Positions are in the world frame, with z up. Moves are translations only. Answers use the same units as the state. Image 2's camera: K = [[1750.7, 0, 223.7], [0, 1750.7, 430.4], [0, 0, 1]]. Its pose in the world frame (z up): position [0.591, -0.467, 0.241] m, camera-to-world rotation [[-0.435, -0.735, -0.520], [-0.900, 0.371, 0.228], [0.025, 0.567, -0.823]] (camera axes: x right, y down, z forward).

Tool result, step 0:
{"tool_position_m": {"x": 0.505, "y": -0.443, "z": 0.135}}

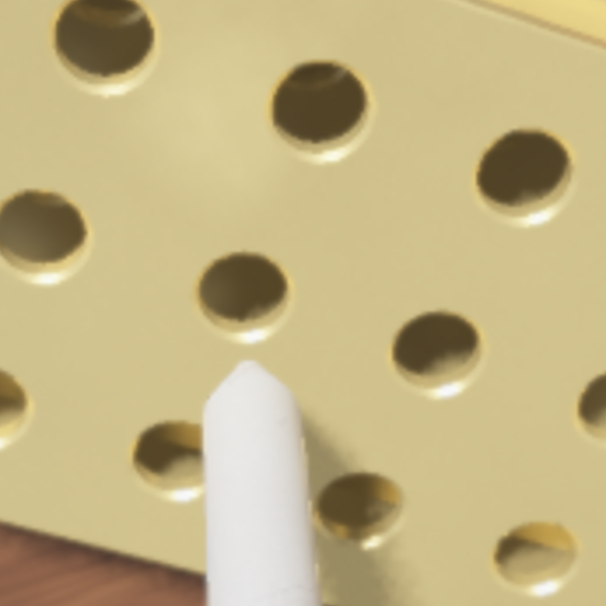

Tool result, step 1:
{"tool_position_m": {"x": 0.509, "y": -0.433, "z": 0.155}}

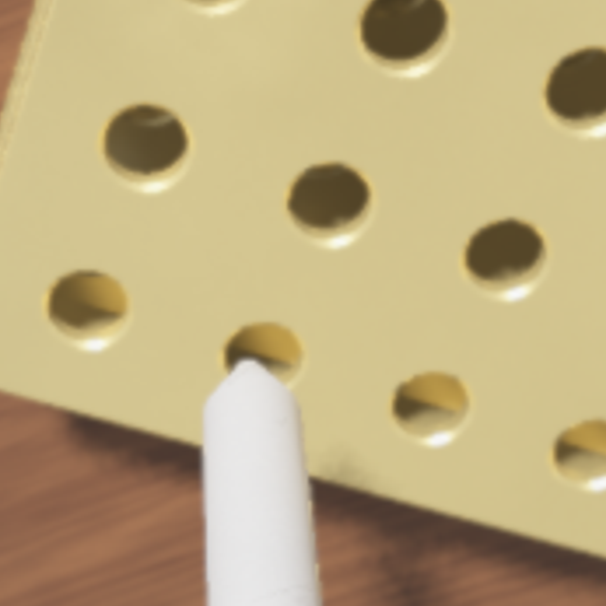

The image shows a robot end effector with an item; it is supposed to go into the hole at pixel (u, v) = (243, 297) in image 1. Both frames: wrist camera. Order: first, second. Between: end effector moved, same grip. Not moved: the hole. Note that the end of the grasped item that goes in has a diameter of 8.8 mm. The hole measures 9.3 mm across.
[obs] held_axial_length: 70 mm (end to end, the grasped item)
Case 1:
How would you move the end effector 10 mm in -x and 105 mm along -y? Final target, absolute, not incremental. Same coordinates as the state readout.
{"x": 0.499, "y": -0.538, "z": 0.155}
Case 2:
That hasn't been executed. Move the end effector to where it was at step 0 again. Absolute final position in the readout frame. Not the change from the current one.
{"x": 0.505, "y": -0.443, "z": 0.135}
